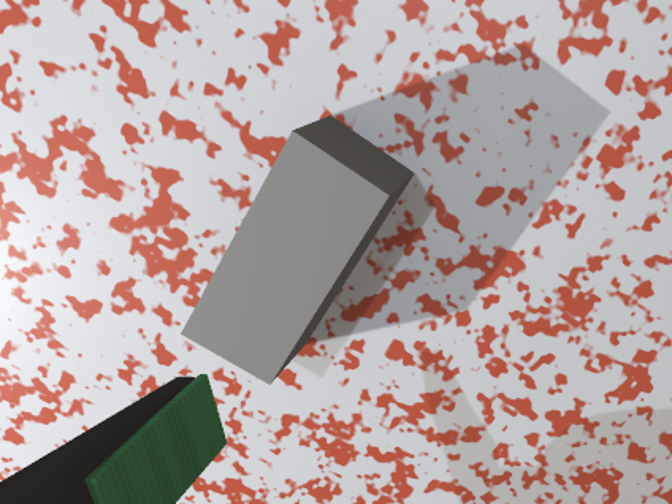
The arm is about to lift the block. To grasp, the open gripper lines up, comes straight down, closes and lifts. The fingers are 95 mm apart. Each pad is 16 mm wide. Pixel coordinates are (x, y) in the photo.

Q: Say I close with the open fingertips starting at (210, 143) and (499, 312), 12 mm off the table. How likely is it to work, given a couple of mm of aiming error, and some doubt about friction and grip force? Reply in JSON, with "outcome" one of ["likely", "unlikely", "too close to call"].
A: {"outcome": "likely"}
